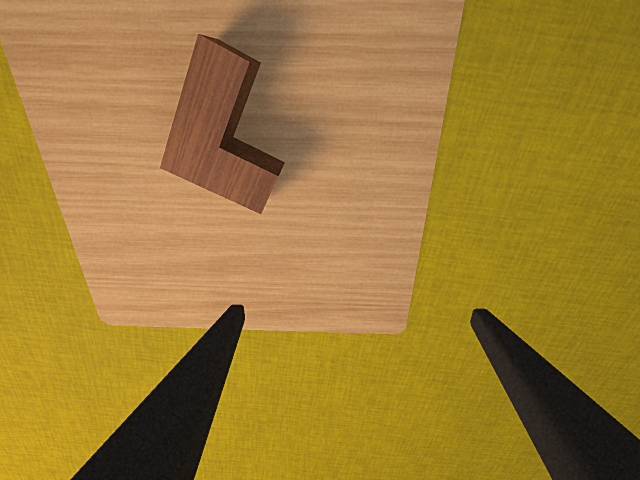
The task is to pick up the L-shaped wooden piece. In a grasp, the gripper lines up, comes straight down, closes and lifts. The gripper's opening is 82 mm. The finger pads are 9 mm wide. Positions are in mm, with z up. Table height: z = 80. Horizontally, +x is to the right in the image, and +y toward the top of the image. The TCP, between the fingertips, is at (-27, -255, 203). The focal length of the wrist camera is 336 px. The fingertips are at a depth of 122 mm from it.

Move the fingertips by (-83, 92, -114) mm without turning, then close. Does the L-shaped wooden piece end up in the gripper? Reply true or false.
false
